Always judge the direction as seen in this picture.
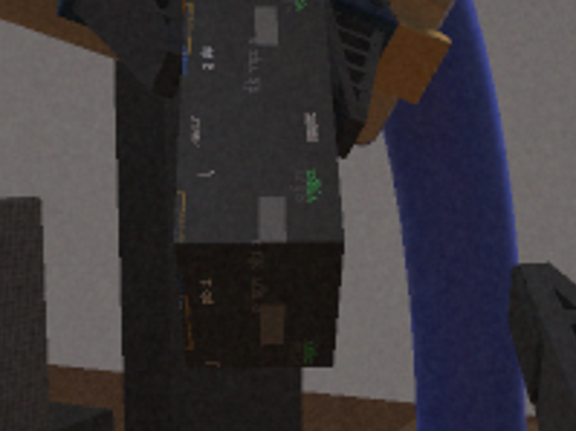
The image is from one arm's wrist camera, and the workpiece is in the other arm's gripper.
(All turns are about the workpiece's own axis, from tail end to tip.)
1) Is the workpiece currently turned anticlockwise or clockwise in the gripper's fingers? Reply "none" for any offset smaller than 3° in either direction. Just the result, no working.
Anticlockwise
